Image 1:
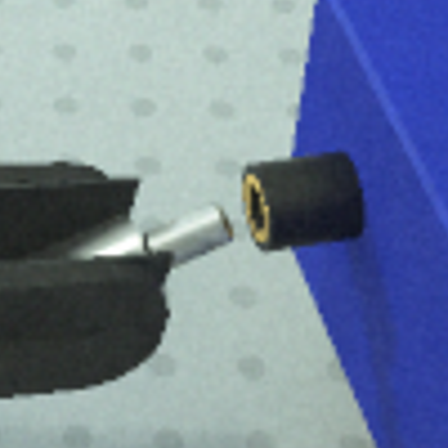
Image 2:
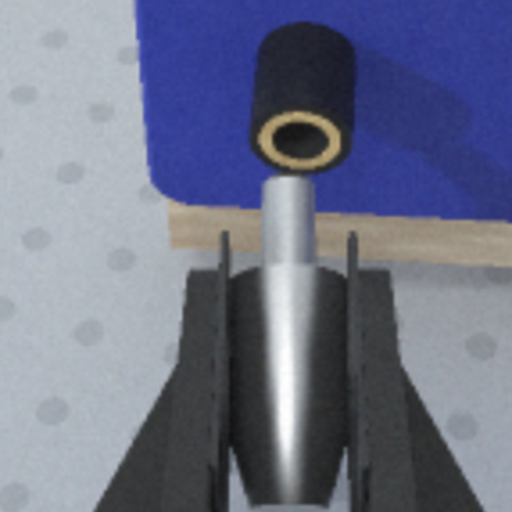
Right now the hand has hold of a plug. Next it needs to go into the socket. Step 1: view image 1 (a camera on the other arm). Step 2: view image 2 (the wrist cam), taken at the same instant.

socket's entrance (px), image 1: (256, 208)
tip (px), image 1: (227, 219)
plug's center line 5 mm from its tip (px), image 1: (191, 235)
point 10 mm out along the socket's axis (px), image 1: (178, 219)
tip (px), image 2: (288, 178)
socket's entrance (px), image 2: (300, 140)
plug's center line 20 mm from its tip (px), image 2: (288, 370)
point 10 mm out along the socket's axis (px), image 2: (294, 215)
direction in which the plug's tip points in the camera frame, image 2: [0.00, -0.92, 0.38]
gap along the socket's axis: 3 mm
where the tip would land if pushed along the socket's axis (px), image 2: (290, 156)
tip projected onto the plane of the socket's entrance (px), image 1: (251, 215)
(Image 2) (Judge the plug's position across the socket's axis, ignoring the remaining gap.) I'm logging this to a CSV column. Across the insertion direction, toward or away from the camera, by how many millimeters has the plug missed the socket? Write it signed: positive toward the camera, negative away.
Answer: -3
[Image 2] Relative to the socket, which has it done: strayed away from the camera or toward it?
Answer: away
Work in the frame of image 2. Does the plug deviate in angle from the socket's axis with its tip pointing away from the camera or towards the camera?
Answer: towards
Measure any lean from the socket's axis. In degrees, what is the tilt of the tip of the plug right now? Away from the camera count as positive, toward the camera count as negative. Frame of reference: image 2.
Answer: -20.1°
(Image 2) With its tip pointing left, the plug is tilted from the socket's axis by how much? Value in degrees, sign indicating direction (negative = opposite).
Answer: 4.1
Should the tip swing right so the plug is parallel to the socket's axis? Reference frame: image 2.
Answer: yes
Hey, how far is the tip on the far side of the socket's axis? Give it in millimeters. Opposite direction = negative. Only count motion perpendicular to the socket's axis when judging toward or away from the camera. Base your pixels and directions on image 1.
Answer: 3
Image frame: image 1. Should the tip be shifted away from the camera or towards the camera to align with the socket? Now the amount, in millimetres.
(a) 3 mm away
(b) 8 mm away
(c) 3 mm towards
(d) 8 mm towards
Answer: c
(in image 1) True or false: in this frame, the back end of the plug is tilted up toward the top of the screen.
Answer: False
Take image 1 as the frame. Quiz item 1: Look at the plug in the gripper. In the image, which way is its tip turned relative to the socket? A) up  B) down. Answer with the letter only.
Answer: A
